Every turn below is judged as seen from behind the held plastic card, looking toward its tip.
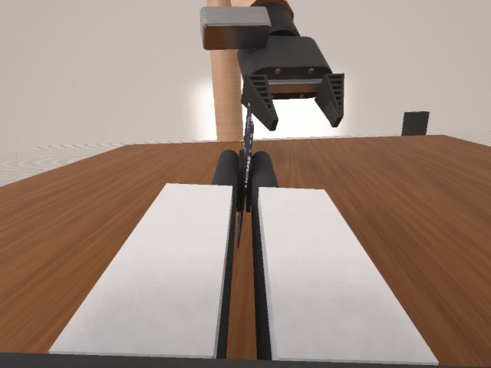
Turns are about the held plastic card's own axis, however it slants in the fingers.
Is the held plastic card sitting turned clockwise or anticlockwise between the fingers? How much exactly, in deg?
Clockwise, 4°
